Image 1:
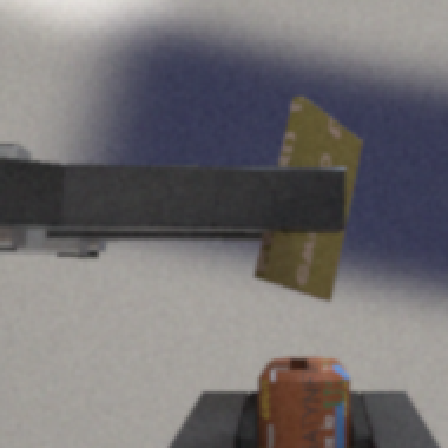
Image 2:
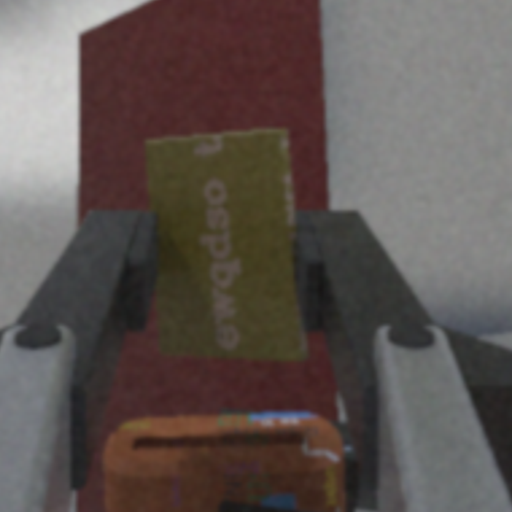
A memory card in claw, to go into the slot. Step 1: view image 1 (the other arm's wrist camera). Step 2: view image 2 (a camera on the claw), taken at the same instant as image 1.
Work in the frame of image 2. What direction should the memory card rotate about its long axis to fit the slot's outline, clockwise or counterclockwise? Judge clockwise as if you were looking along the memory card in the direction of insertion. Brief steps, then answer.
Across its leading end, its midline runs from (164, 353) to (305, 360)
Matched to the slot, that would run from (149, 363) to (313, 349)
So it's rolled about 30° clockwise
Final answer: counterclockwise
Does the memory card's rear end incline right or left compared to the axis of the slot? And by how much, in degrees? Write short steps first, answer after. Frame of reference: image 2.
Leading end at (231, 356)
30 mm back along its center line: (214, 148)
If it were straight, that would be at (225, 152)
The difference has a component of 10.8 px left
At about 6.73 px/mm, that's 10.8 / 6.73 = 1.6 mm
Its rear end leans asin(1.6 / 30) = 3° that way, so its leading end points right
Final answer: 3° left
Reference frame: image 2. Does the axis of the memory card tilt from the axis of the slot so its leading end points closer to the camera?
yes
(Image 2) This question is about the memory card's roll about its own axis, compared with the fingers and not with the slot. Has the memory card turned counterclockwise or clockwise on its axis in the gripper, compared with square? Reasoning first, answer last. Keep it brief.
Across its leading end, its midline runs from (164, 353) to (305, 360)
Square in the fingers, that would run from (149, 364) to (313, 349)
So it's rolled about 31° clockwise
Final answer: clockwise
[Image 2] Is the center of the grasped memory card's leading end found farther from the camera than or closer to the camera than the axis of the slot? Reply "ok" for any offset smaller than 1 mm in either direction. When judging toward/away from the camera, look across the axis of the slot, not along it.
ok
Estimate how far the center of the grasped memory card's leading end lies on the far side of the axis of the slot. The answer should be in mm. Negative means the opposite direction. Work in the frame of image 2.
-0.7
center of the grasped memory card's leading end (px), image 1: (294, 290)
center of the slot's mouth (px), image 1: (298, 363)
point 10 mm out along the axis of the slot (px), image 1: (298, 306)
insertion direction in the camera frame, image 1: [0.00, 0.99, -0.17]
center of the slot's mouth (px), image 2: (218, 440)
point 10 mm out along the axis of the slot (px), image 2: (216, 373)
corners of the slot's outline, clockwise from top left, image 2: (133, 437), (302, 432), (304, 444), (131, 449)
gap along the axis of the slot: 12.7 mm
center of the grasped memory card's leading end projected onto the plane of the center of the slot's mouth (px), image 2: (234, 442)
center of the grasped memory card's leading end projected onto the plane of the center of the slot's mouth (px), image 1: (294, 364)
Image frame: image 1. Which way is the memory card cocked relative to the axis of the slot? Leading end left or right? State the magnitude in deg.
12° left
